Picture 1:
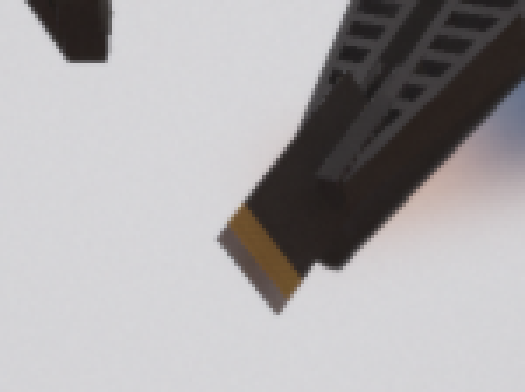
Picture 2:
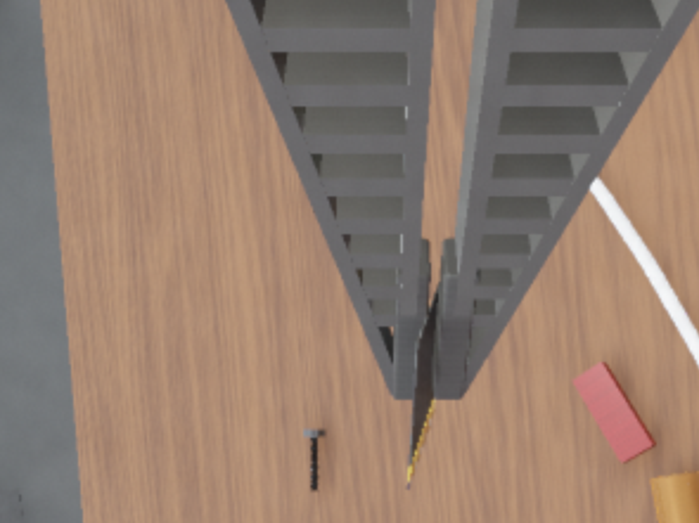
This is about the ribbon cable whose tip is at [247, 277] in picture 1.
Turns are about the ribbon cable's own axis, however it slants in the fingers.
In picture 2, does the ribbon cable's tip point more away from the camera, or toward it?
Away
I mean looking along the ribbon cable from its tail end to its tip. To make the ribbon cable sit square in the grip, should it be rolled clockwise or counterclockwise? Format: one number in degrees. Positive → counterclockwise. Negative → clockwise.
16.7
